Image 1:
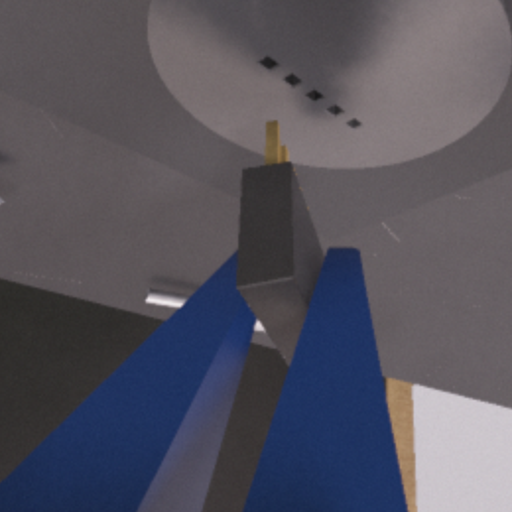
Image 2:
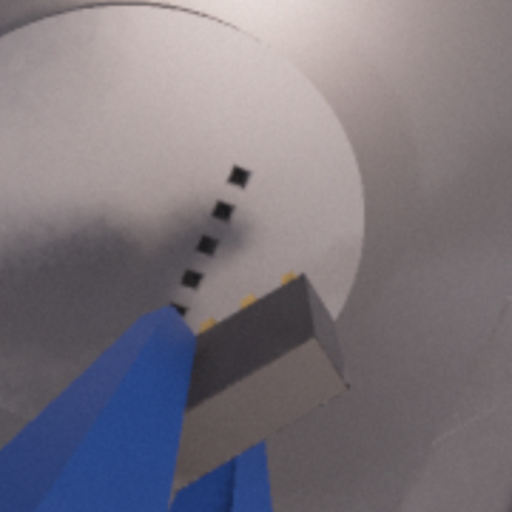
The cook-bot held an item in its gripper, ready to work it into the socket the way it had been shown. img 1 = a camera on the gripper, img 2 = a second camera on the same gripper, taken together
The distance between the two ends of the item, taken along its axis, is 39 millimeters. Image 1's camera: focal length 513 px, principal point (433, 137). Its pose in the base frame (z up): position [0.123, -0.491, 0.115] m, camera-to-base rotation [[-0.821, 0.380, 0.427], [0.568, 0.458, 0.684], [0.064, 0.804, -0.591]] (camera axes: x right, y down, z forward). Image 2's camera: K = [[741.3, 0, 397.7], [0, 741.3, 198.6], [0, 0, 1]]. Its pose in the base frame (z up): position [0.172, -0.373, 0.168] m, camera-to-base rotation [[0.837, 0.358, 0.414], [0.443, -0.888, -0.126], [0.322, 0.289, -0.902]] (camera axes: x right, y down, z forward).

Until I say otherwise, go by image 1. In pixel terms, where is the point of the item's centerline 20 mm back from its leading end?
(291, 244)

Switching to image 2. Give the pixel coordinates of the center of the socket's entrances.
(207, 246)

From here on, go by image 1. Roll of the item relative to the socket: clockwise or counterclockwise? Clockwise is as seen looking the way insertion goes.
Clockwise

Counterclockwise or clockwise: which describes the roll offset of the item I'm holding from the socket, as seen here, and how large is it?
Clockwise, 35°.

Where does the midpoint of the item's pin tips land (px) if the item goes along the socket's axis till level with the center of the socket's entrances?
(299, 87)

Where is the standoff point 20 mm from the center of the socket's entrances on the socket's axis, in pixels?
(308, 157)

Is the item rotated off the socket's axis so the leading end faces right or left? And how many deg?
Left, 6 degrees

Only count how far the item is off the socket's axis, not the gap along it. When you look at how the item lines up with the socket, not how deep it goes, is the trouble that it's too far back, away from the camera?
No

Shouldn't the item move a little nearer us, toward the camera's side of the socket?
No

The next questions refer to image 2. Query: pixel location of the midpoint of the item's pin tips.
(210, 325)

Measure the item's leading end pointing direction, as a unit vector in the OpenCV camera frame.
[-0.18, -0.22, 0.96]

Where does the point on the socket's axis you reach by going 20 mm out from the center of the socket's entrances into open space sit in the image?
(217, 284)

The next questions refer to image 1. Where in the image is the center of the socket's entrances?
(314, 96)

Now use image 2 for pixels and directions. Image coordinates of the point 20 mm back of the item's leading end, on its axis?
(202, 377)

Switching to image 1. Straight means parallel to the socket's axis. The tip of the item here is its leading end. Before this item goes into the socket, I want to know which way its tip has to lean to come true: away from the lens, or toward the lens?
Toward the lens

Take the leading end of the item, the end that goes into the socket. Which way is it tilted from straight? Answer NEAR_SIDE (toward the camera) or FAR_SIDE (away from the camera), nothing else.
FAR_SIDE

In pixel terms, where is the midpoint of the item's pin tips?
(289, 171)

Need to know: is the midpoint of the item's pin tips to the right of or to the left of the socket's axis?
Left

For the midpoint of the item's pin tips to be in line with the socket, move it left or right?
Right

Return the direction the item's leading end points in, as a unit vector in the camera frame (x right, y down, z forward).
[-0.20, -0.73, 0.65]

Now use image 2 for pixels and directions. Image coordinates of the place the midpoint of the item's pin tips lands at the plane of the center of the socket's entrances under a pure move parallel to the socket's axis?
(198, 268)

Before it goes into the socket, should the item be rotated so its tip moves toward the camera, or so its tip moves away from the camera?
It should be rotated so its tip moves toward the camera.

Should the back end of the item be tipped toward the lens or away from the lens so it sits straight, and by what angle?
Away from the lens, 6°
